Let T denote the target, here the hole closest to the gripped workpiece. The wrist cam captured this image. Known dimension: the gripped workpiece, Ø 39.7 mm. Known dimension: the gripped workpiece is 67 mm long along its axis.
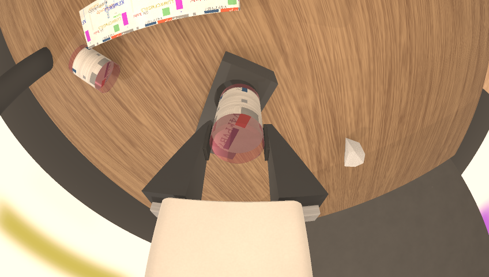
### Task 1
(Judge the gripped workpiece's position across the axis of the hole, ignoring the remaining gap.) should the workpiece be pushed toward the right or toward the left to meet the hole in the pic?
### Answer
toward the left
